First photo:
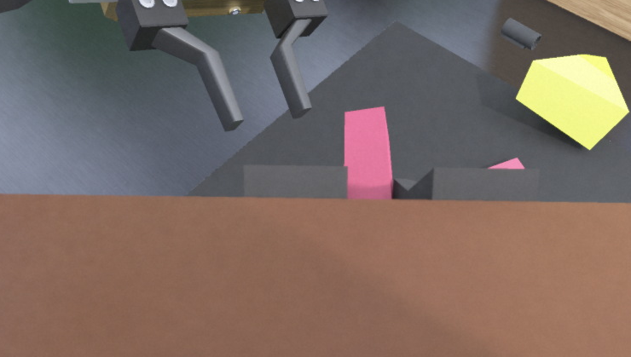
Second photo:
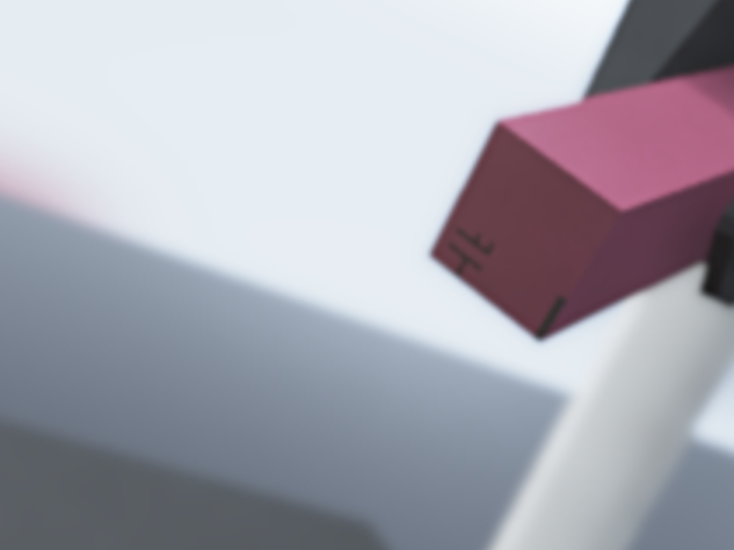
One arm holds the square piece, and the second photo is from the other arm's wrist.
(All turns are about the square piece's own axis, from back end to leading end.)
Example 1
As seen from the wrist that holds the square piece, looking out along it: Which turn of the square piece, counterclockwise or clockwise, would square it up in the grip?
Clockwise
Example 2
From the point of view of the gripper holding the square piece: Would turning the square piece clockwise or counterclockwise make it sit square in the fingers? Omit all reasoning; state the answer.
Clockwise
